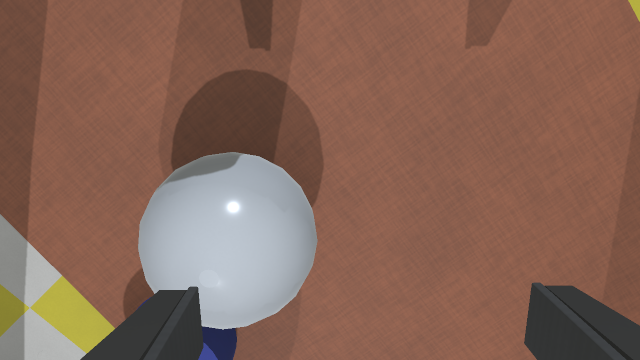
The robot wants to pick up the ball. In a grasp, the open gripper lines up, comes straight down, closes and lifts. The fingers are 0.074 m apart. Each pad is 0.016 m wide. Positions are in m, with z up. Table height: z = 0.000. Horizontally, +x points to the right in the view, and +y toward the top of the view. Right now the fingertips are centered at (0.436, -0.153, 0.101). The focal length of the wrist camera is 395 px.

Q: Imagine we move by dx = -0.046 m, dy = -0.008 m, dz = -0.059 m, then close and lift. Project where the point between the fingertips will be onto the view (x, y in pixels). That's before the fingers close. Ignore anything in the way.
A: (223, 245)

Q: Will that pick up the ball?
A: Yes
